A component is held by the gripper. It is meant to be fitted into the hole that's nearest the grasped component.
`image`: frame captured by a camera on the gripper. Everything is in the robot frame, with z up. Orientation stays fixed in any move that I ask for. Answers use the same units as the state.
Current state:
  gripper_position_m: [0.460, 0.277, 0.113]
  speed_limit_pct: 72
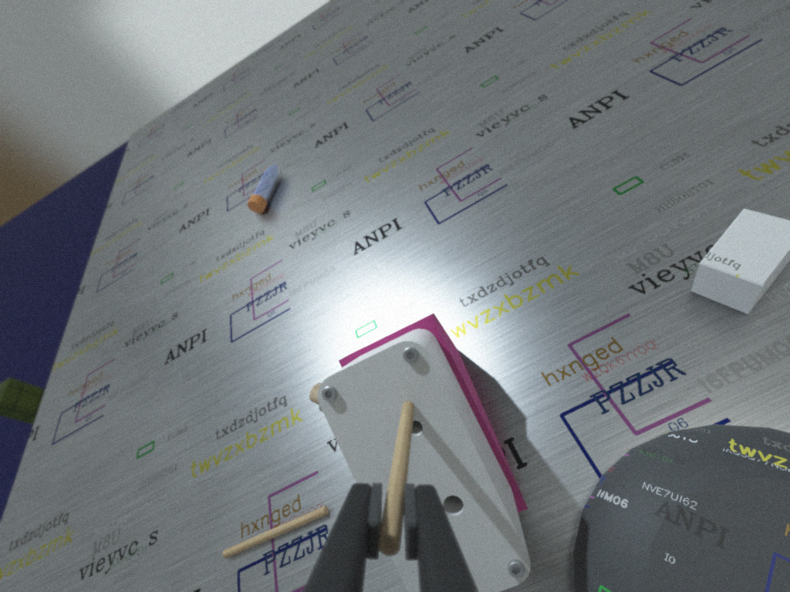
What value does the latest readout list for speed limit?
72%
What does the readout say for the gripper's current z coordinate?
0.113
